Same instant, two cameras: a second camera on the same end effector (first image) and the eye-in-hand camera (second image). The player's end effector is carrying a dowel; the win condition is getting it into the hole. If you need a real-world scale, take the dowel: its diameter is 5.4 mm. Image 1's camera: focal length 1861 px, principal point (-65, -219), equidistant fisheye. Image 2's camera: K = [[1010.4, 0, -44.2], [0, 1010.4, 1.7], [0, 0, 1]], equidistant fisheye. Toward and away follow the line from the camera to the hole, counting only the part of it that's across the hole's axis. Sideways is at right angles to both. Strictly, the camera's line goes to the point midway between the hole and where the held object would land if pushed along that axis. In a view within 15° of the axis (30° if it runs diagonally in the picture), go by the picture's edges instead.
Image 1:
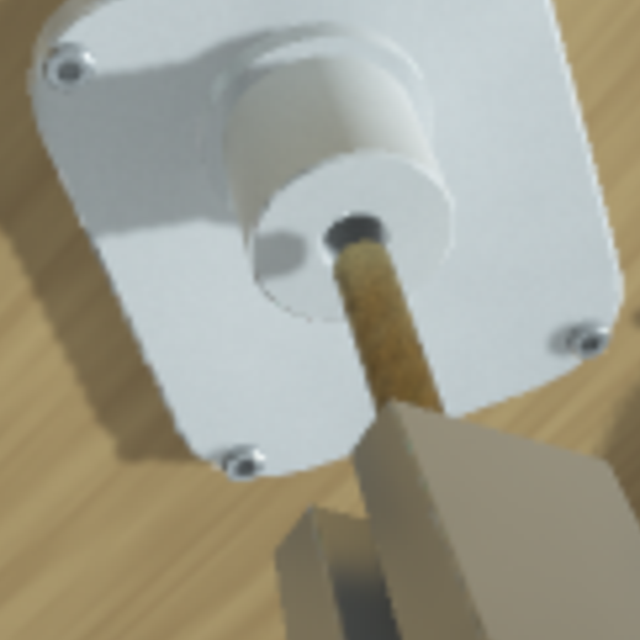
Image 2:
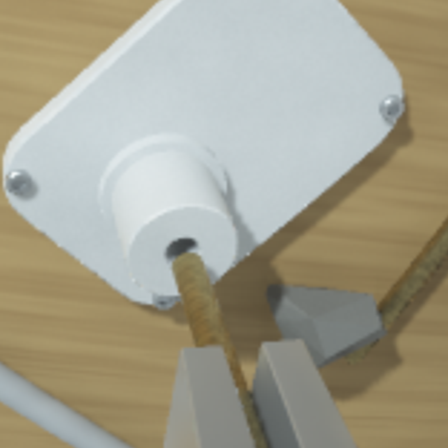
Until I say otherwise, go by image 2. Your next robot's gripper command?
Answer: It's lined up and straight, so push it straight in.
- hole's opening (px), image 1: (353, 241)
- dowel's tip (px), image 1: (362, 265)
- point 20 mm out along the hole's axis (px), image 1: (400, 383)
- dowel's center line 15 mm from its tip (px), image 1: (397, 373)
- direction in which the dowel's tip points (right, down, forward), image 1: [-0.01, -0.39, 0.92]
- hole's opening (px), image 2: (183, 252)
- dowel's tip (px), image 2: (187, 265)
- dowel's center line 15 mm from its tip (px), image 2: (206, 323)
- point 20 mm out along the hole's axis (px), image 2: (208, 330)
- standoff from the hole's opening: 3.6 mm
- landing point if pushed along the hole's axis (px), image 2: (183, 252)
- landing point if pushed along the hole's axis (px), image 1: (354, 241)
